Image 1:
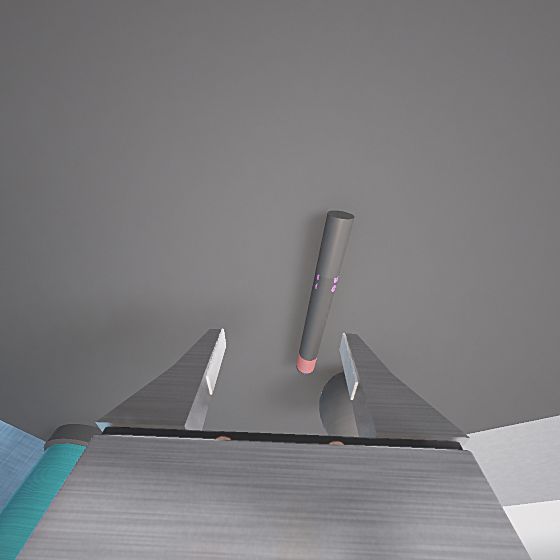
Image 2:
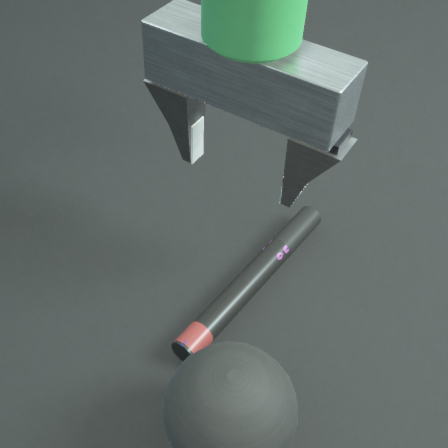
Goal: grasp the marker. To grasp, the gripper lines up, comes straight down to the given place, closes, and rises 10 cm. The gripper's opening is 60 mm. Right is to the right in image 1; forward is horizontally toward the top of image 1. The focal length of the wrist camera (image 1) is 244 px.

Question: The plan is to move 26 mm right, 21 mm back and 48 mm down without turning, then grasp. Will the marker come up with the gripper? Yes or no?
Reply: No

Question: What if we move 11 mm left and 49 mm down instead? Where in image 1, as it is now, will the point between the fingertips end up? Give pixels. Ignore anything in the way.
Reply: [268, 286]

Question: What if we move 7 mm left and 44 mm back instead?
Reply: [271, 390]

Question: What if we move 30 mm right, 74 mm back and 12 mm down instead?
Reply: [324, 402]

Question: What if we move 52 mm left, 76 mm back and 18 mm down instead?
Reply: [213, 392]

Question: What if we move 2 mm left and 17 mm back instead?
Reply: [278, 361]

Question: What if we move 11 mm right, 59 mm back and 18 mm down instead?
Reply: [298, 379]

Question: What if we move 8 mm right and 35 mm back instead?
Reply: [295, 381]
